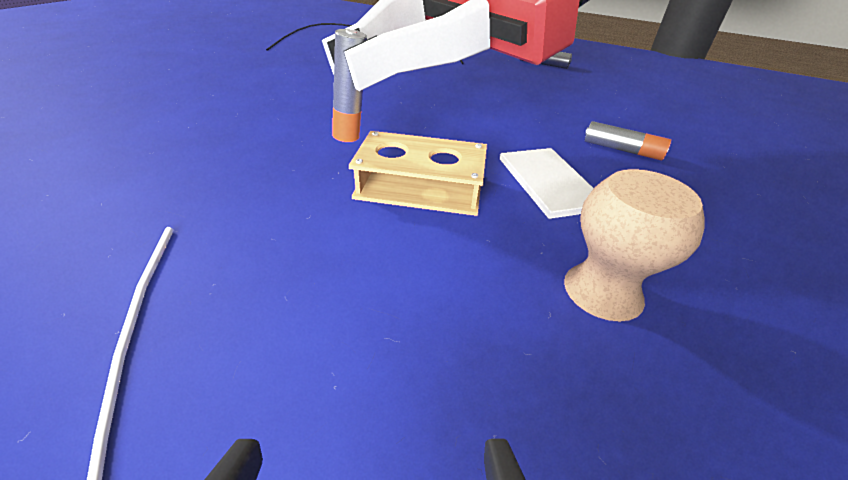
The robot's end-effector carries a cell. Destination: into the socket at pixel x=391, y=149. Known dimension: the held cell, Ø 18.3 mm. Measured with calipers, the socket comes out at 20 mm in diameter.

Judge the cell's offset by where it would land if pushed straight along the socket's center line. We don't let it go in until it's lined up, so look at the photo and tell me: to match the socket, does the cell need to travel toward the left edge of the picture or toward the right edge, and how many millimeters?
Toward the right edge, 31 mm
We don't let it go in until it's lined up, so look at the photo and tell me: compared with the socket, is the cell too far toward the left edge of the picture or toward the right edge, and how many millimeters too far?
Toward the left edge, 31 mm
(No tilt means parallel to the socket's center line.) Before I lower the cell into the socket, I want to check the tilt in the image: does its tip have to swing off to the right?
Yes
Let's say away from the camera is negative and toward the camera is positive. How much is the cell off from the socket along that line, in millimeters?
-5 mm
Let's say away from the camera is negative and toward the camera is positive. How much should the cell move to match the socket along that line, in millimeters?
+5 mm
